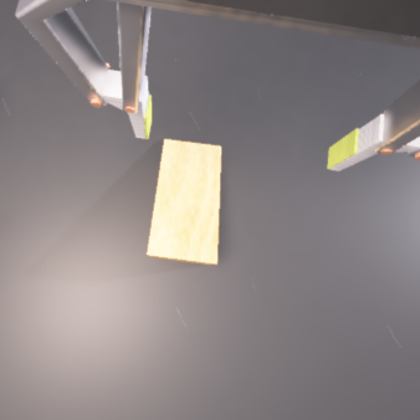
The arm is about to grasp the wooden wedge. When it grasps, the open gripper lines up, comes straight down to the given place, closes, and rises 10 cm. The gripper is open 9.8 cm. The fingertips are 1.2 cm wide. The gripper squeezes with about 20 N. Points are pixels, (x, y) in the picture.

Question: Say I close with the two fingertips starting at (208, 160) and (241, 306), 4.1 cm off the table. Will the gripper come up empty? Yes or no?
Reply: Yes
